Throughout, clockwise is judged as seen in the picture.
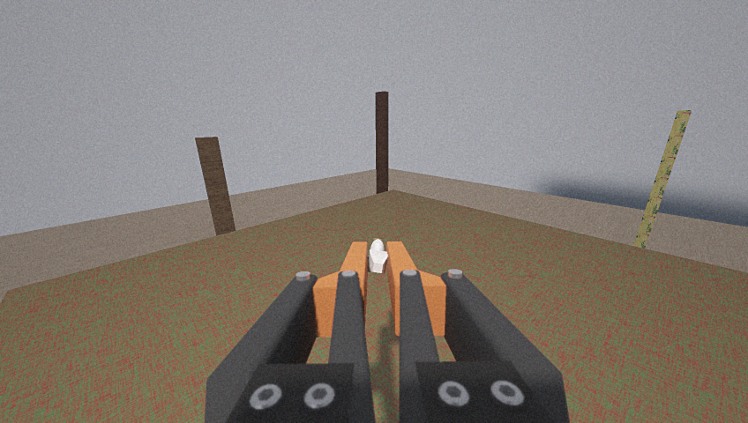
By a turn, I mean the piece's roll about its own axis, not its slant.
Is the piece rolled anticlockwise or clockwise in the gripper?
Clockwise
